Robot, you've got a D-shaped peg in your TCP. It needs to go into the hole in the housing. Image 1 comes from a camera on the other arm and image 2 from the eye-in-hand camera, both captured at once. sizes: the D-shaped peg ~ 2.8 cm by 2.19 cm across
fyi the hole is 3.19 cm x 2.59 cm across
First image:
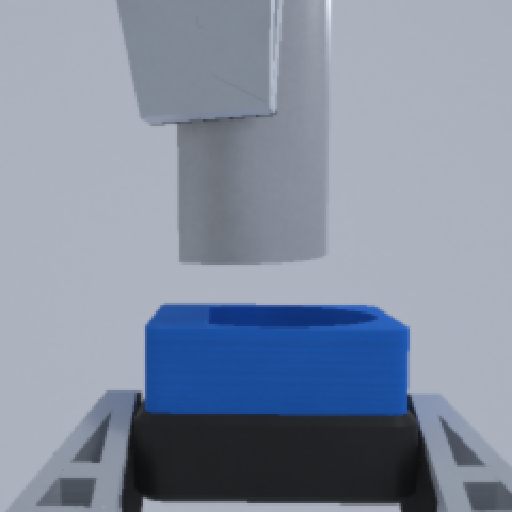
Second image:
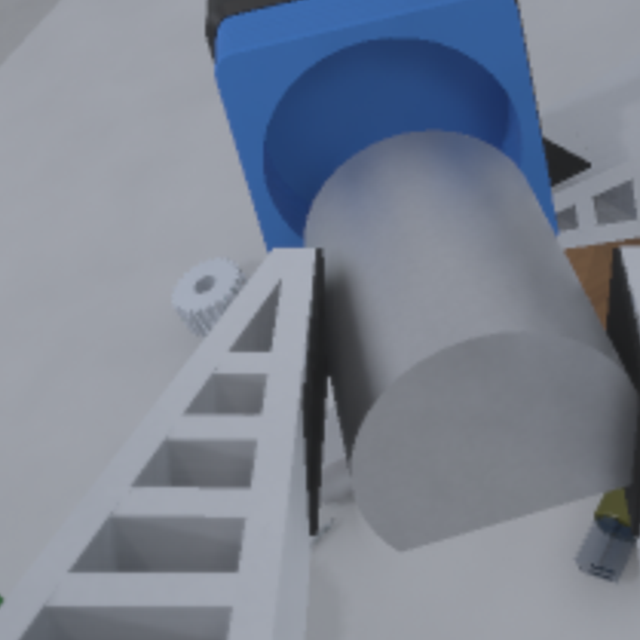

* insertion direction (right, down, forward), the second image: [-0.07, -0.45, 0.89]
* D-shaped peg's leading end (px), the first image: (234, 253)
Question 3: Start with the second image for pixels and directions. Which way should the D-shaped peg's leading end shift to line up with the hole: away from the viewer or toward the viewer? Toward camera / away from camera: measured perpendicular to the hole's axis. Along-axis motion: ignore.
toward
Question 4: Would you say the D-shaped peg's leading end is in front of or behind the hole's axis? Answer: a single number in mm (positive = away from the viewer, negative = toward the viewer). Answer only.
+6
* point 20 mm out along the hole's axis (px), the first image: (274, 183)
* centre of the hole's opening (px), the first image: (272, 315)
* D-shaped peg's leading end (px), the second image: (421, 236)
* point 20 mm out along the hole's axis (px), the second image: (409, 244)
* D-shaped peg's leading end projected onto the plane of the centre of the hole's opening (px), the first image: (233, 315)
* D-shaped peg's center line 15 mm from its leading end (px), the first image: (233, 152)
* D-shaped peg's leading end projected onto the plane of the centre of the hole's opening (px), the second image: (413, 195)
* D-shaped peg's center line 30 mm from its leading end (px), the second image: (477, 393)
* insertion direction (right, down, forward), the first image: [-0.01, 0.99, 0.11]
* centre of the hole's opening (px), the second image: (393, 157)
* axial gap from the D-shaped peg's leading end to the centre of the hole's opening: 10 mm
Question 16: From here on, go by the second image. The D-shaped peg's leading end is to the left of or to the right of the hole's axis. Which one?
right
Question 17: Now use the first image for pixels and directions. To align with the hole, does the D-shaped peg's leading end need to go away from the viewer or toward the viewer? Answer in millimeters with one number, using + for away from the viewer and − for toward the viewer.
+1
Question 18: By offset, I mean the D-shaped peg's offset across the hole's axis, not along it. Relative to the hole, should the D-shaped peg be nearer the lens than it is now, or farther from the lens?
Farther
